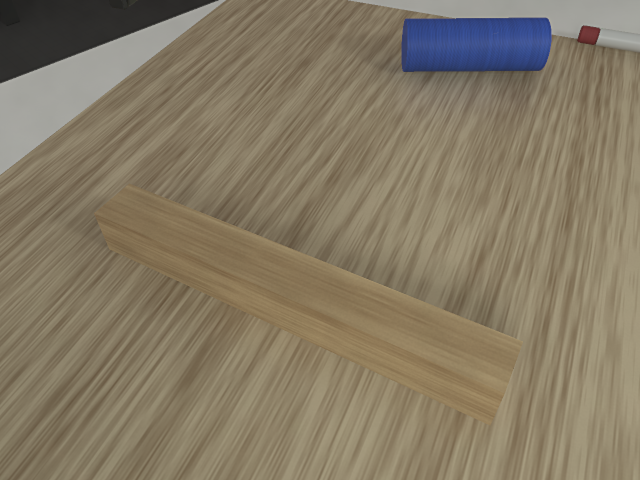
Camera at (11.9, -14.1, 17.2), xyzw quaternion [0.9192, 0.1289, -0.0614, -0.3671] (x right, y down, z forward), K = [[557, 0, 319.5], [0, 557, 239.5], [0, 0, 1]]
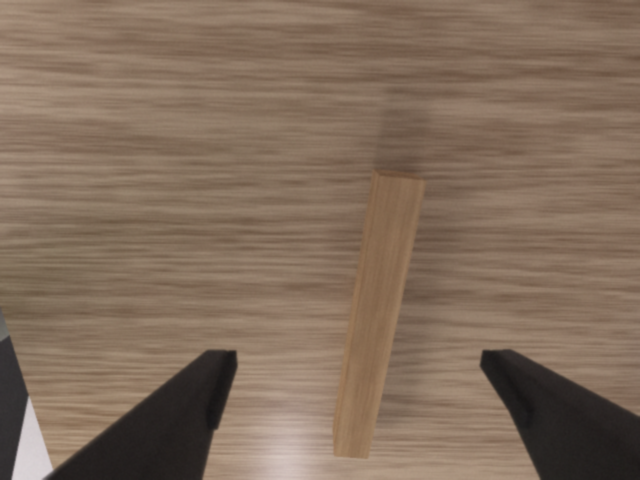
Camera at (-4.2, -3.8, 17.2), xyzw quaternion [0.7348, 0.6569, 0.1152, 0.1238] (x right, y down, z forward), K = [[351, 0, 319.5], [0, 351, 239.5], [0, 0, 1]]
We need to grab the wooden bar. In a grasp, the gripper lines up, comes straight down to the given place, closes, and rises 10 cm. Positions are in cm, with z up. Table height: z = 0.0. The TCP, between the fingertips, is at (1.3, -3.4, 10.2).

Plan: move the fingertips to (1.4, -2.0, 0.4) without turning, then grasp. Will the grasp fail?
No

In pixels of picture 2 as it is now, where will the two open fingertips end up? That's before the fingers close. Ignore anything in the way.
(308, 229) and (423, 229)

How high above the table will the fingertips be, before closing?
0.4 cm

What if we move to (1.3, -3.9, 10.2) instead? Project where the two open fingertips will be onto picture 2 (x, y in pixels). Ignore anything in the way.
(217, 359) and (459, 359)

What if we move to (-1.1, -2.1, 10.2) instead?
(278, 259) and (547, 259)

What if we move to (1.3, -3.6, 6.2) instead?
(256, 282) and (422, 282)
